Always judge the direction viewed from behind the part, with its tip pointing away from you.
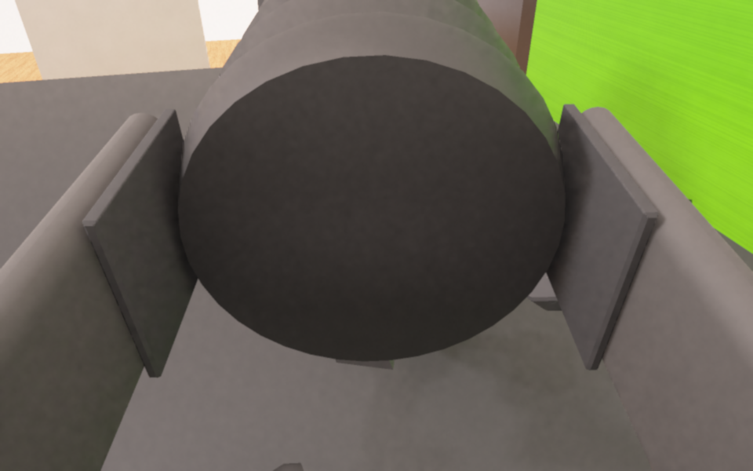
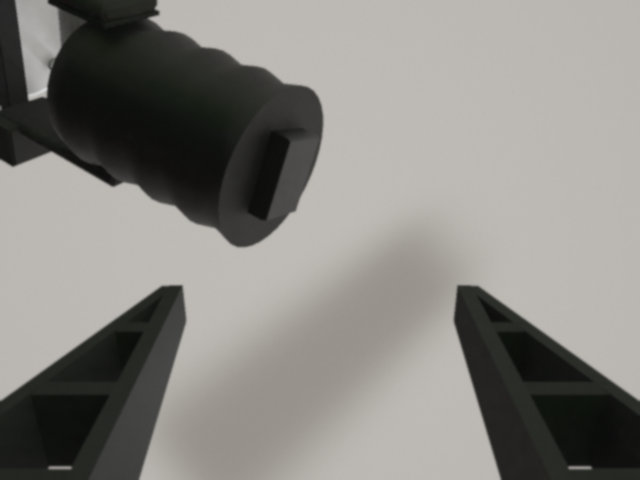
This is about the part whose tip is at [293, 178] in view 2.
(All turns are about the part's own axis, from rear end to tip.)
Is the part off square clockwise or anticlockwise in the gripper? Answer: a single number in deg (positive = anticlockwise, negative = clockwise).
17

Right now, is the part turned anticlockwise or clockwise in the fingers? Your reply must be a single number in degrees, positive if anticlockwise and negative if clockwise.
17

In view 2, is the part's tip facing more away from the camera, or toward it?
toward
